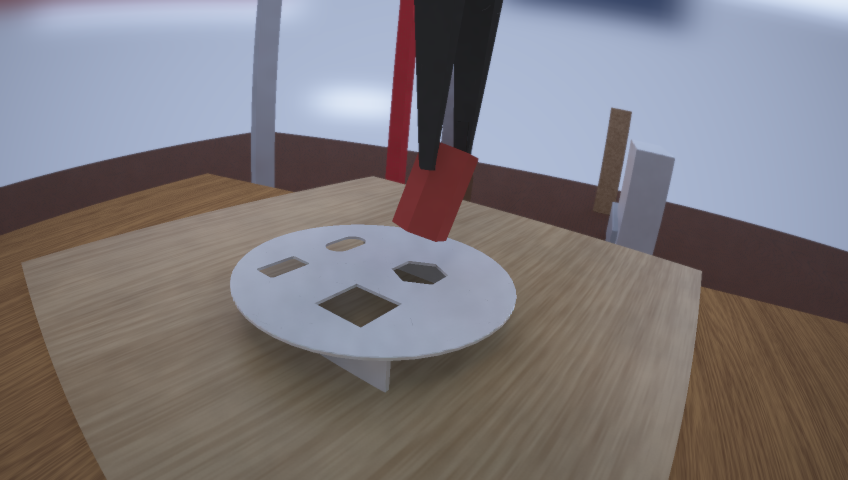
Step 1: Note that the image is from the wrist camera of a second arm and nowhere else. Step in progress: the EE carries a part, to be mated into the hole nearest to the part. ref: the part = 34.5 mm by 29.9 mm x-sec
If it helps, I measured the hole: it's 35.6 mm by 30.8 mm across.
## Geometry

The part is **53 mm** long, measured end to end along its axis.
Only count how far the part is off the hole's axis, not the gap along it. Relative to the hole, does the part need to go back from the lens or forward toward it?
Back from the lens, 3.2 mm.
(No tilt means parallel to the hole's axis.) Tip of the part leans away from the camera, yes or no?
No
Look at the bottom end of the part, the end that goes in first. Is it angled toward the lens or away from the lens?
toward
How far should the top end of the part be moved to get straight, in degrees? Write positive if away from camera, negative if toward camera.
-9.9°
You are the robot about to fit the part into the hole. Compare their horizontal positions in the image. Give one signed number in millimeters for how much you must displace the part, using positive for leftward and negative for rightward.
-2.7 mm
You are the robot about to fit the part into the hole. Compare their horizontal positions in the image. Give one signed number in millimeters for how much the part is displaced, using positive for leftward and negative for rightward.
+2.7 mm
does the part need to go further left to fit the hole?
no
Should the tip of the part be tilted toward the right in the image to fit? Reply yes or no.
yes
